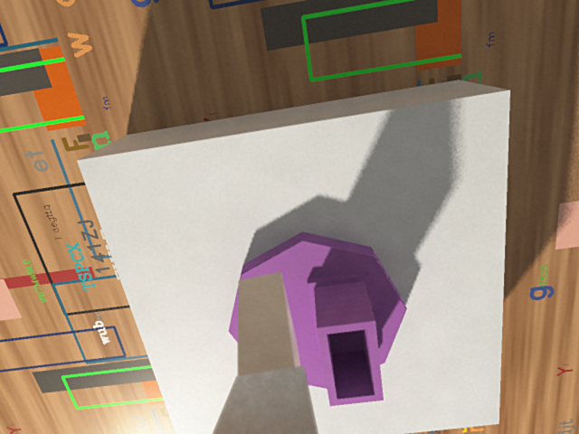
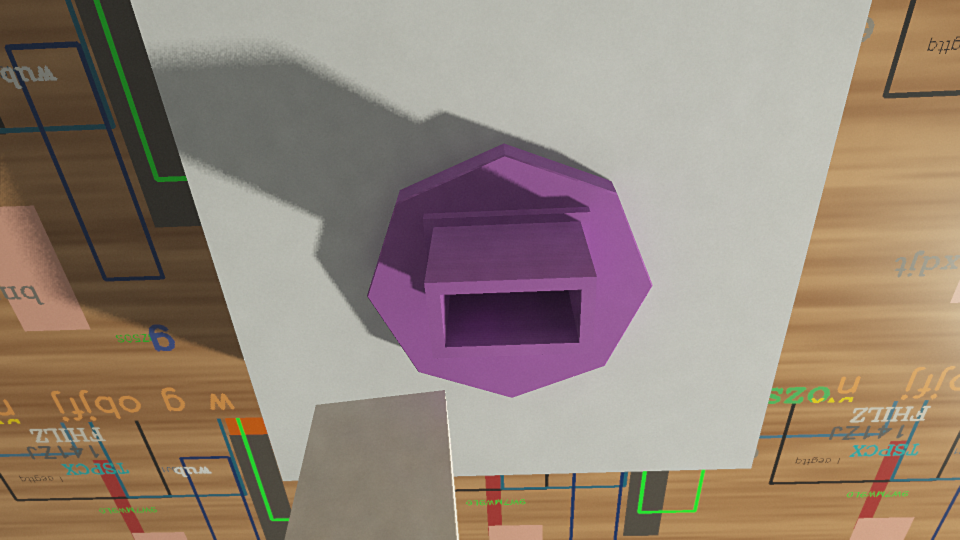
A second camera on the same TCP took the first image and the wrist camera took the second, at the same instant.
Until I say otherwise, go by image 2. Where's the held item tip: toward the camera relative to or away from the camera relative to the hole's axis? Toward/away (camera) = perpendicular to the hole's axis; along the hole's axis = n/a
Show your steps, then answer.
Image 2: tip at (384, 420), hole at (511, 319)
Image 1: tip at (268, 312), hole at (351, 365)
Let g be the gap along the axis, d the offset away from image 2's camera, and s the offset to the right in image 2
s ≈ -22.2 mm
In image 2 it looks 18.4 mm out along the axis: 0.58 g + 0.8 d + 0.14 s = 18.4
In image 1 it looks -16.6 mm out along the axis: 0.67 g - 0.13 d + 0.73 s = -16.6
Solving: g = 4.1 mm, d = 23.9 mm
So: away
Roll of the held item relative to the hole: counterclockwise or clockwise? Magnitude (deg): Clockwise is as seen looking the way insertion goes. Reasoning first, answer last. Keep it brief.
Across its tip, its midline runs from (321, 428) to (447, 413)
Matched to the hole, that would run from (320, 427) to (447, 414)
So it's rolled about 1° counterclockwise
So: counterclockwise, 1 degree
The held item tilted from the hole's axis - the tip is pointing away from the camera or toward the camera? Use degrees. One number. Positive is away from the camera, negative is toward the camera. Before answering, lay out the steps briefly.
Tip at (384, 420)
20 mm back along its center line: (379, 497)
If it were straight, that would be at (367, 507)
The difference has a component of 9.0 px toward the camera
At about 3.93 px/mm, that's 9.0 / 3.93 = 2.3 mm
Its back end leans asin(2.3 / 20) = 7° that way, so its tip points away from the camera
So: 7
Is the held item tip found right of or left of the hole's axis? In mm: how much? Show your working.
Tip at (384, 420), hole at (511, 319)
Gap along the axis ≈ 3.9 mm
Pushed straight in, it lands at (387, 406)
Its miss has a component of 115.5 px left
Scale that way ≈ 5.2 px/mm
Offset = 115.5 / 5.2 = 22.2 mm
So: left, 22.2 mm
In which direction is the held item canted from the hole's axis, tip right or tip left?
left
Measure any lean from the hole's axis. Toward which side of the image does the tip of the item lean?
Left
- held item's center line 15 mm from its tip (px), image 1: (272, 353)
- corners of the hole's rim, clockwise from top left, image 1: (326, 334), (367, 329), (374, 395), (337, 399)
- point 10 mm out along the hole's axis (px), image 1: (356, 391)
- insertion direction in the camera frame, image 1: [0.02, -0.38, 0.93]
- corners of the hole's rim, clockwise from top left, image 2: (439, 294), (581, 289), (579, 342), (445, 347)
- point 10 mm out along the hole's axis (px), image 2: (513, 353)
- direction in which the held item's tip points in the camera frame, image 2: [-0.10, -0.42, 0.90]
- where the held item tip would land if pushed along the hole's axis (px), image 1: (269, 303)
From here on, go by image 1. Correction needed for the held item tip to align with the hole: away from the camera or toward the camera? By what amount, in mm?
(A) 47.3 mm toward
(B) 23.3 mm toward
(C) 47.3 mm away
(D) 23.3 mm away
D
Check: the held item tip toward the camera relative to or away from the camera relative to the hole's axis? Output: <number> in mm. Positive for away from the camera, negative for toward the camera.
-23.3
